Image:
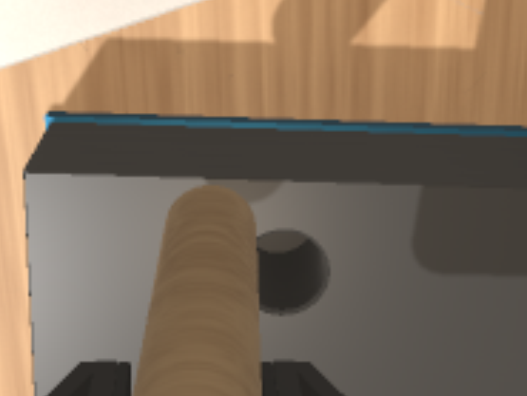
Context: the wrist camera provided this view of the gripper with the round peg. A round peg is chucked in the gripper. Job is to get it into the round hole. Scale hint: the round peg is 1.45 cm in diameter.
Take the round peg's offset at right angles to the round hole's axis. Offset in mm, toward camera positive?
13.9 mm
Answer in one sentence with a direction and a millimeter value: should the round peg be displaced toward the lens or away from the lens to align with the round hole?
It should be displaced 13.9 mm away from the lens.
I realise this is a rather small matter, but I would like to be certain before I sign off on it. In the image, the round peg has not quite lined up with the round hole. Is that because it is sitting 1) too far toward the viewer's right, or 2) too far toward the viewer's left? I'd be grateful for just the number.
2
